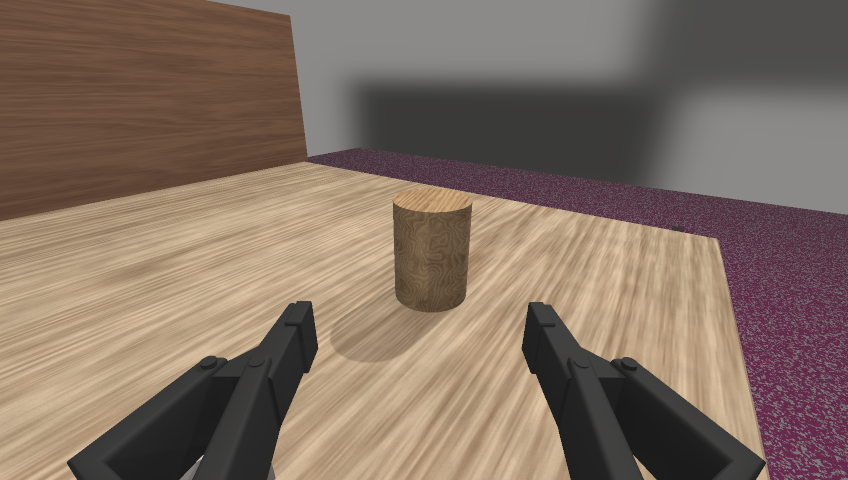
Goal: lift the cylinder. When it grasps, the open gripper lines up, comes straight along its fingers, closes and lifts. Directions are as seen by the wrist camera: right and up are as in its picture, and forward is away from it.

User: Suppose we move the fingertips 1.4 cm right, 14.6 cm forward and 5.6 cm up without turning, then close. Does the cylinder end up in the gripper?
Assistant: Yes
